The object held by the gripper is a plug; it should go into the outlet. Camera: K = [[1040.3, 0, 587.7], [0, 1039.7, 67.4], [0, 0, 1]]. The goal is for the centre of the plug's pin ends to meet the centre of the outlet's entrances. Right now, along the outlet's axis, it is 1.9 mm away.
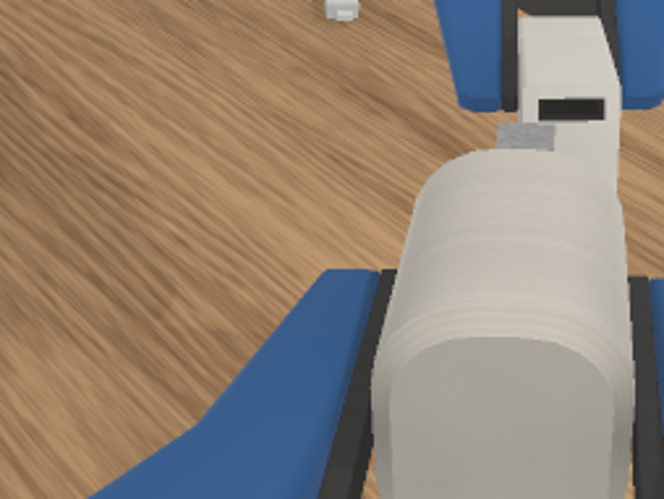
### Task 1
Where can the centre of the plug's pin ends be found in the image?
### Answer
(526, 175)

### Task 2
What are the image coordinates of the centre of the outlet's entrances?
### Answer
(570, 159)

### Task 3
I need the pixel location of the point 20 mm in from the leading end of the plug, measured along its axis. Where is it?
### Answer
(516, 282)

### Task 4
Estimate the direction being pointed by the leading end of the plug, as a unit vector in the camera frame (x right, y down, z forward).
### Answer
[-0.01, -0.43, 0.90]

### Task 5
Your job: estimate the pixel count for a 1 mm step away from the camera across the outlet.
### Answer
7.6

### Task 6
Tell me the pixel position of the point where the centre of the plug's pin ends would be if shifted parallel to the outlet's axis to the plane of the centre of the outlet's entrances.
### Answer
(525, 168)

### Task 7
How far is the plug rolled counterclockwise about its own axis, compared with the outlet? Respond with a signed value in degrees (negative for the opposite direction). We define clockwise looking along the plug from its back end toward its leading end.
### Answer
-1

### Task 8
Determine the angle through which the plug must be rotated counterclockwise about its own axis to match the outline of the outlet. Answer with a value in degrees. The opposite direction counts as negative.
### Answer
1

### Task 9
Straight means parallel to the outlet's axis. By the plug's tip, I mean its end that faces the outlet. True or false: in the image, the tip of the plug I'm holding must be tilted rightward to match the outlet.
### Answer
False

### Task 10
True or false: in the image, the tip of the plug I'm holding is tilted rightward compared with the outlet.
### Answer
True

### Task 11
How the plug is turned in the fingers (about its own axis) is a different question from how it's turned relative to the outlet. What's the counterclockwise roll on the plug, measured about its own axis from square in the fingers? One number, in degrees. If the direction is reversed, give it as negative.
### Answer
0

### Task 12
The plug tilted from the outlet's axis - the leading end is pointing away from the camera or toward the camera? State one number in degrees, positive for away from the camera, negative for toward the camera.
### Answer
-3

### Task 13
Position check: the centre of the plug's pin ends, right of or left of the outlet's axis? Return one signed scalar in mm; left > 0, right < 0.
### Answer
5.4

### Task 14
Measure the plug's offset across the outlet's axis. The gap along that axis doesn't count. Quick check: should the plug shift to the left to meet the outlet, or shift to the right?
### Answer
It should shift to the right.

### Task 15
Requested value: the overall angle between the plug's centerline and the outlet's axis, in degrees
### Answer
6°
